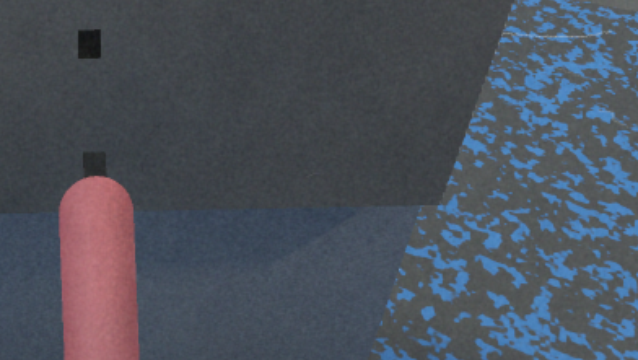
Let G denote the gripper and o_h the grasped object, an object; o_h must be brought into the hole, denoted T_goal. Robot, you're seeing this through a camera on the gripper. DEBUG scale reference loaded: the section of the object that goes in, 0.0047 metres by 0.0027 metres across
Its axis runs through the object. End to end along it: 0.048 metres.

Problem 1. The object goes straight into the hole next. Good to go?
Yes. It's lined up and straight, so guide it straight in.

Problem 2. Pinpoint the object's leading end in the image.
(94, 164)

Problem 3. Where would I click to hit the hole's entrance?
(89, 44)

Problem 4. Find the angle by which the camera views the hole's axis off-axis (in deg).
37°

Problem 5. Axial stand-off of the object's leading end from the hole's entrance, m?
0.025 m

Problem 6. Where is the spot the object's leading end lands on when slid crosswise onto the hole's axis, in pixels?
(94, 164)

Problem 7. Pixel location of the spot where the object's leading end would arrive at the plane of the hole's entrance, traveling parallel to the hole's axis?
(89, 44)
